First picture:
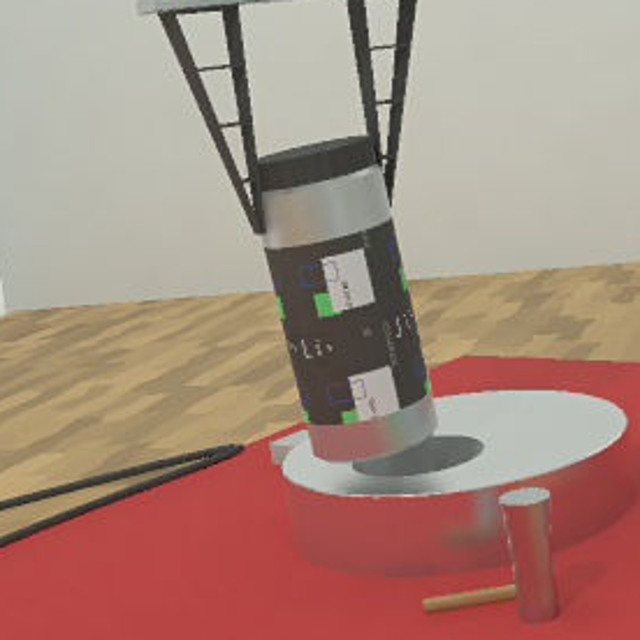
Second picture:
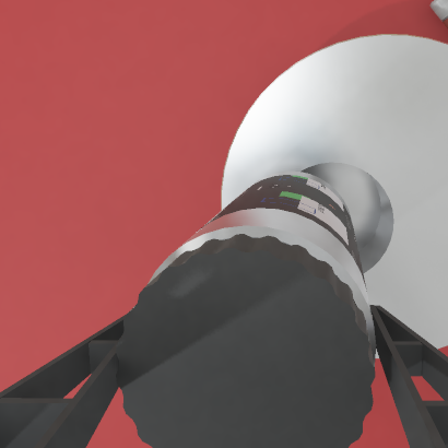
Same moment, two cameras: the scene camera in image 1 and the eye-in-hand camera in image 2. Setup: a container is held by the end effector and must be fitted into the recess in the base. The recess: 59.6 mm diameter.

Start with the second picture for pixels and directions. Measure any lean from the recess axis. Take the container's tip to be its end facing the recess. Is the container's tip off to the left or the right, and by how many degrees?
The right, 5°

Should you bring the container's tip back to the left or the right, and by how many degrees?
The left, 5°

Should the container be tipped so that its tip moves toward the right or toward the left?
Its tip should move toward the left.

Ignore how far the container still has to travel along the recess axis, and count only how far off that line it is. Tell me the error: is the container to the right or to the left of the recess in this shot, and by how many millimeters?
To the left, 19.8 millimeters

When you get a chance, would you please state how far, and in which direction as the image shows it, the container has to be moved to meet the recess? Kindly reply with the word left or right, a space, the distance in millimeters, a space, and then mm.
right 19.8 mm

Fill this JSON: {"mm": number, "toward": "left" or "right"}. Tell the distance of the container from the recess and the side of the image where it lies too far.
{"mm": 19.8, "toward": "left"}
